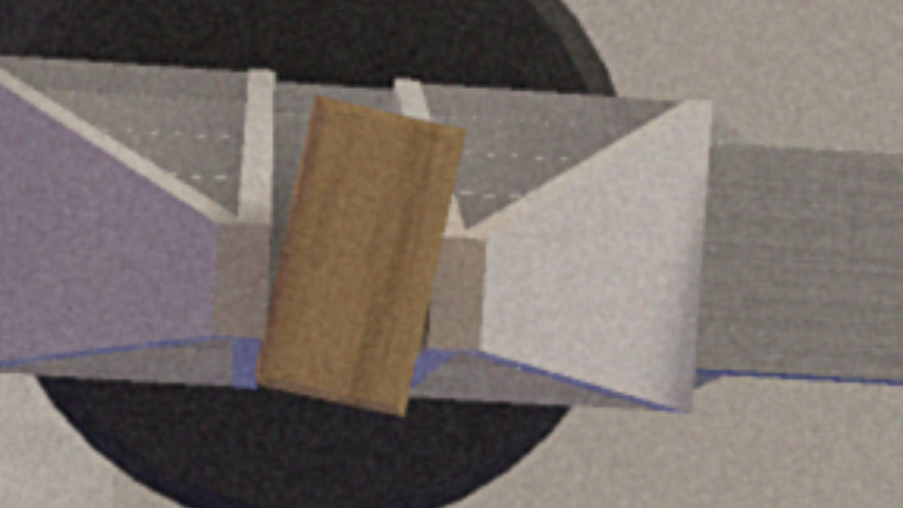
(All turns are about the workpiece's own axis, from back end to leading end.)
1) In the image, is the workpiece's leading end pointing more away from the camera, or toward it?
toward

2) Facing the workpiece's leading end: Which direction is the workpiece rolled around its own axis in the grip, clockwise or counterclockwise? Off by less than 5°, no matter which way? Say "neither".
clockwise

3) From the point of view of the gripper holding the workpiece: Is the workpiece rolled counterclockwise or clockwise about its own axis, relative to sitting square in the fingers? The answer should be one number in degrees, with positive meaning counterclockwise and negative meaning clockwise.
9

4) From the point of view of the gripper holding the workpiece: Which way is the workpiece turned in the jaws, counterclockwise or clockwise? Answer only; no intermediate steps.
counterclockwise
